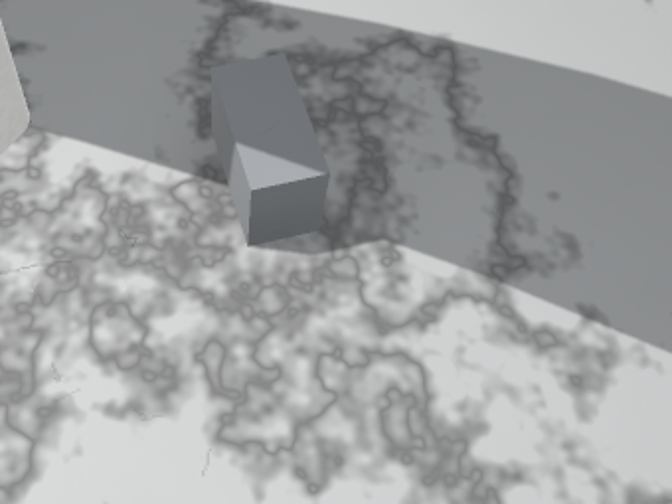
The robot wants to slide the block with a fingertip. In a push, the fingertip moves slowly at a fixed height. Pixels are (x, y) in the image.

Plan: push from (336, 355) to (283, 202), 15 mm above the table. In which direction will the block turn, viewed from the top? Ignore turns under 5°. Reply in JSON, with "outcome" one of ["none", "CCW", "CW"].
{"outcome": "none"}
